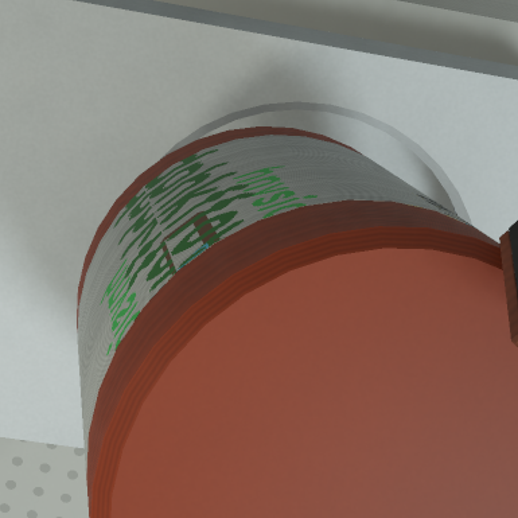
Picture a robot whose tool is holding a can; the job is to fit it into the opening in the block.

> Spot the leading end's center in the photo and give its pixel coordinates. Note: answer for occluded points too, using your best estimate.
(261,303)

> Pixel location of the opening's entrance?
(297,279)

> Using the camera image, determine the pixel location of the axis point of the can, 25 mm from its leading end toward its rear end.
(287,347)

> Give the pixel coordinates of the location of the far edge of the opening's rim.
(294,432)

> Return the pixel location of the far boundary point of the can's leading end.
(263,462)

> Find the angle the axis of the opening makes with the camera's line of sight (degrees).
22.3

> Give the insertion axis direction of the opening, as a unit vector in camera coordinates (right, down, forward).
[-0.06, -0.31, 0.95]

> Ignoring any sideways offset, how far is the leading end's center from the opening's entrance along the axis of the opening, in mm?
17 mm

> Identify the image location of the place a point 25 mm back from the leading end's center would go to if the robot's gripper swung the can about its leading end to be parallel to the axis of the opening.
(258,366)

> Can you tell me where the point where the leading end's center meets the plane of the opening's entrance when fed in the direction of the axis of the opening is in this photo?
(263,268)

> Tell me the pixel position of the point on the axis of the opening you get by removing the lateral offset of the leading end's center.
(298,315)

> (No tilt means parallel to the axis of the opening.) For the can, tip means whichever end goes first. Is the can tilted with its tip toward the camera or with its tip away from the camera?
It's tilted 7.2° with its tip away from the camera.

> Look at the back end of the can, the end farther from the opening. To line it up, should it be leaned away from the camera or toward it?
Away

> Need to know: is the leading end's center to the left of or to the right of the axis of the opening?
left

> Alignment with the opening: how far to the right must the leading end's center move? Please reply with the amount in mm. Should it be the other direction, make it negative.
7

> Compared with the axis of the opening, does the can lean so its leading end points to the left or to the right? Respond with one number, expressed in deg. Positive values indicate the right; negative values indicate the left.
-10.6

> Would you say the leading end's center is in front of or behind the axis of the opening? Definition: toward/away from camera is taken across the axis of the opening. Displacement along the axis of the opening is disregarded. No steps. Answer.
in front
